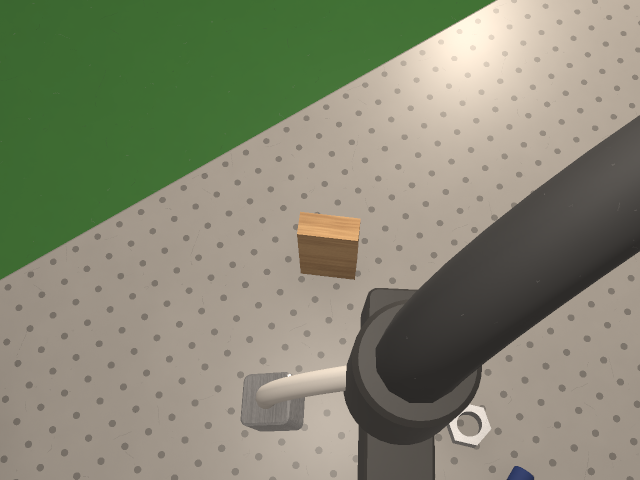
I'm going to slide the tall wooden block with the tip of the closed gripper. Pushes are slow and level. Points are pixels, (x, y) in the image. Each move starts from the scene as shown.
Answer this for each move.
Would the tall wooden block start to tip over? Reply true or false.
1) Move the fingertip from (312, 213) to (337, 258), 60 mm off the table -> true
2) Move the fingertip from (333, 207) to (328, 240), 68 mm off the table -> true
